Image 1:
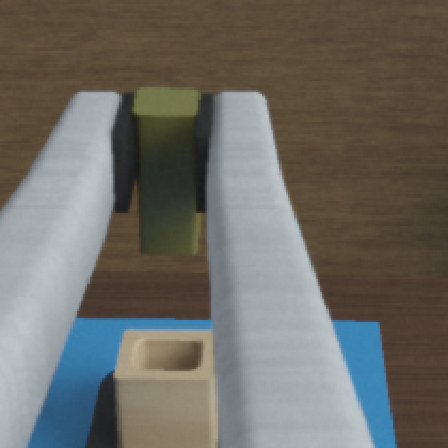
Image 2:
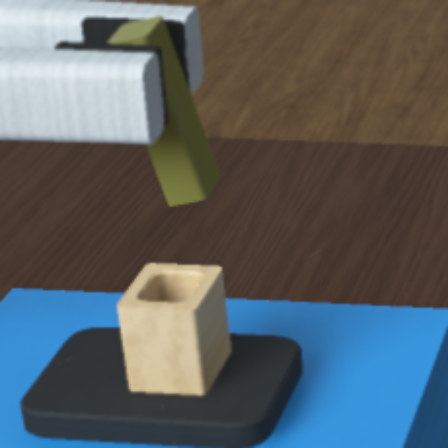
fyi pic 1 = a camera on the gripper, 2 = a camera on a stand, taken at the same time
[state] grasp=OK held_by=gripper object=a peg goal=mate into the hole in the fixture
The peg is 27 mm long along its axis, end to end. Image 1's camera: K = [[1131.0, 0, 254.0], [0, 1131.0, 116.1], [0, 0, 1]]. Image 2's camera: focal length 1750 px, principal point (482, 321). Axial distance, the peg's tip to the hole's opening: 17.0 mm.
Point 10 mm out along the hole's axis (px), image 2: (163, 229)
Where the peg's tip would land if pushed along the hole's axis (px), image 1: (173, 331)
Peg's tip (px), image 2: (194, 190)
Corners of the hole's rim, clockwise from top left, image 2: (156, 270), (204, 272), (184, 302), (136, 299)
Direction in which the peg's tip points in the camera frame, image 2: [0.26, 0.85, 0.46]
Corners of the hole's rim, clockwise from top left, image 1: (138, 338), (201, 339), (198, 369), (132, 368)
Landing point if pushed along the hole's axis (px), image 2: (206, 288)
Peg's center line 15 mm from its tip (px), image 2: (161, 101)
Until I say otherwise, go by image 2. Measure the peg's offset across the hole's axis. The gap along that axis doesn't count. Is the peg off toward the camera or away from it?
toward
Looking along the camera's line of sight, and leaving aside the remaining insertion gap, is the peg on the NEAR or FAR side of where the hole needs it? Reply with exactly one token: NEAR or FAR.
NEAR
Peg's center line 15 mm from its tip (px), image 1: (168, 165)
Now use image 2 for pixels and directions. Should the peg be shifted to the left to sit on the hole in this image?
Yes
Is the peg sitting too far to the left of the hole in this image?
No
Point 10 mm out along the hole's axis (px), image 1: (165, 299)
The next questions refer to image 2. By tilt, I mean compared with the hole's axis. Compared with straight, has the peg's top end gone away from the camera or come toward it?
Away
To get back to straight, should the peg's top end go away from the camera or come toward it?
Toward
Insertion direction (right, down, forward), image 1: [0.00, 0.91, 0.41]
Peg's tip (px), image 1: (169, 239)
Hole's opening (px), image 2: (170, 286)
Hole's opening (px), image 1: (167, 353)
